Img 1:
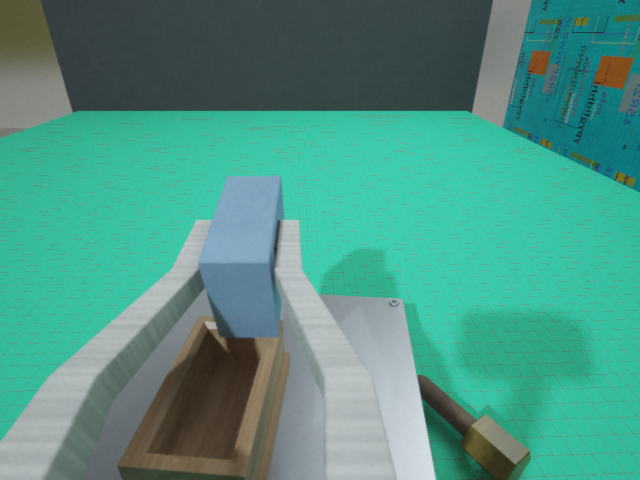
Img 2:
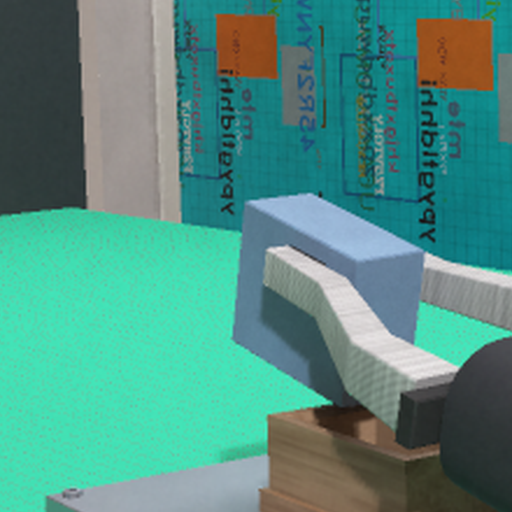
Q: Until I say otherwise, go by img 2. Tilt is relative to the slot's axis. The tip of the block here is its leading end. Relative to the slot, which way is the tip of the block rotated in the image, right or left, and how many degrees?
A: Left, 7 degrees
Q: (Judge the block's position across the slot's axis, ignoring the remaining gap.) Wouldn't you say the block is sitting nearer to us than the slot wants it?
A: No
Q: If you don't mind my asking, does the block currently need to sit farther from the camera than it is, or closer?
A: closer
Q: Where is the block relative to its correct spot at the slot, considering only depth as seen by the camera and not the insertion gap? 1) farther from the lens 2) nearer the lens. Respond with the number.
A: 1
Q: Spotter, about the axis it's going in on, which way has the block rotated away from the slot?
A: Counterclockwise
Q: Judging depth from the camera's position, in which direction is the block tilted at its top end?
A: Toward the camera's position
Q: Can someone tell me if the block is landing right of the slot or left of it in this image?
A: It's landing left of it.
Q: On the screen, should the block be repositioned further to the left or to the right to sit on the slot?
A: It should be repositioned further to the right.
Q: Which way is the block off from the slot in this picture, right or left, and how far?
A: Left, 19 mm
